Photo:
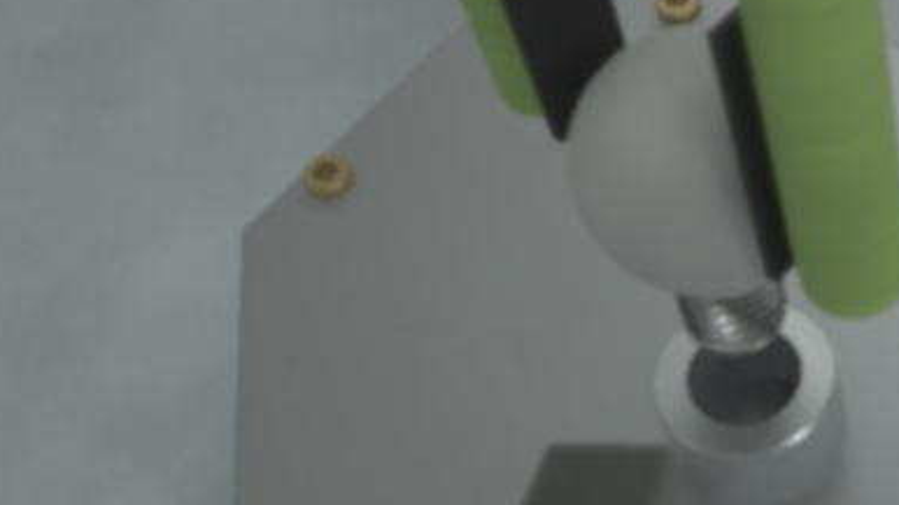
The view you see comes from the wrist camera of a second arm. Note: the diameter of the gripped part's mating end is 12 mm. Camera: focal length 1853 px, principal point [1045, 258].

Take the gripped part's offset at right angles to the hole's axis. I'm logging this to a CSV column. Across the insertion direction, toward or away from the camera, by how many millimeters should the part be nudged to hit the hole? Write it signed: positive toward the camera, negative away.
3
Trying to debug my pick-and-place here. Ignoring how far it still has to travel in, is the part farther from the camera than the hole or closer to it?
Farther
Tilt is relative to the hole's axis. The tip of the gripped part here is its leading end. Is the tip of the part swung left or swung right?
It's swung left.
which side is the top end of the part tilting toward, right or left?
right
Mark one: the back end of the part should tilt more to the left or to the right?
left
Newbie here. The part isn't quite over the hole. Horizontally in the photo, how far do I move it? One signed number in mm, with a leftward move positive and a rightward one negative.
+1 mm
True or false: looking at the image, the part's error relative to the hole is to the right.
True
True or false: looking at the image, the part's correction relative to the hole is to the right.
False
